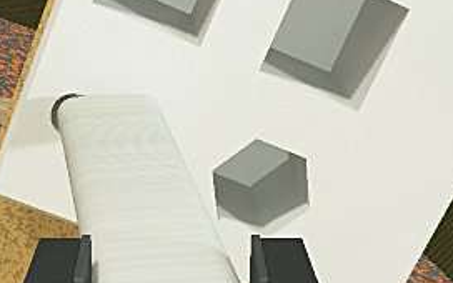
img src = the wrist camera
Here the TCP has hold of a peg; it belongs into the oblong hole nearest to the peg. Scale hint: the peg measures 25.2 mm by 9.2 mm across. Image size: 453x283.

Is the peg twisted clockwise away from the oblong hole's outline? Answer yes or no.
No
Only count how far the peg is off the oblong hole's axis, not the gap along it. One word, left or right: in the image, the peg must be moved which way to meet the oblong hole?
left
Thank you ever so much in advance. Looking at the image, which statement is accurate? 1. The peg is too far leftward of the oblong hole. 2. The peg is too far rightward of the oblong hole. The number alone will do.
2
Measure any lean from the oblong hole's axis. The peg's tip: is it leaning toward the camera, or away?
toward
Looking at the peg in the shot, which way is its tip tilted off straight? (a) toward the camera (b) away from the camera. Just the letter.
a
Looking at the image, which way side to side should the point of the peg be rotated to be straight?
Right
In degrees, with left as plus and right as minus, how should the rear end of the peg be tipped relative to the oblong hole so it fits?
+7°
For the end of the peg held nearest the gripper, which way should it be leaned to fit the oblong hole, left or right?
left
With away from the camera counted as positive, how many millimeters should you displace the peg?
5 mm
